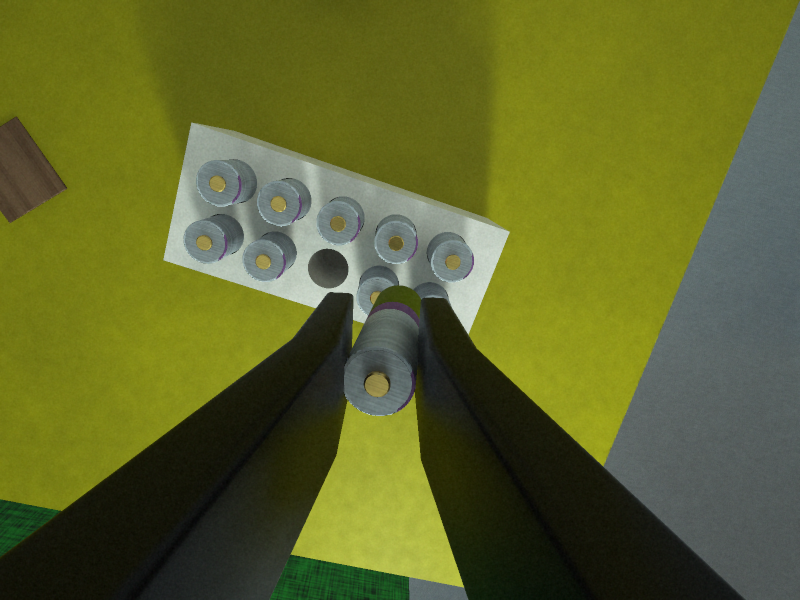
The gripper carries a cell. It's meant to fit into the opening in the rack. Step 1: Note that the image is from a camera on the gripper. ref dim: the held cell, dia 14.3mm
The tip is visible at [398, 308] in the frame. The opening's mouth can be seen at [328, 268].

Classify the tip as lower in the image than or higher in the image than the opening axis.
lower
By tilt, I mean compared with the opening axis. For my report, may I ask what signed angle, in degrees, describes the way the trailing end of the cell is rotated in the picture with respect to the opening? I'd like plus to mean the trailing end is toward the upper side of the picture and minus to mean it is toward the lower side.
+2°
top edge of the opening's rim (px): [327, 248]
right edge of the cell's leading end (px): [423, 309]
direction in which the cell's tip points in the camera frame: [0.09, -0.25, 0.97]
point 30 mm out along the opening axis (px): [314, 290]
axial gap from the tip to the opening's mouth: 37.3 mm
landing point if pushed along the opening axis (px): [398, 278]
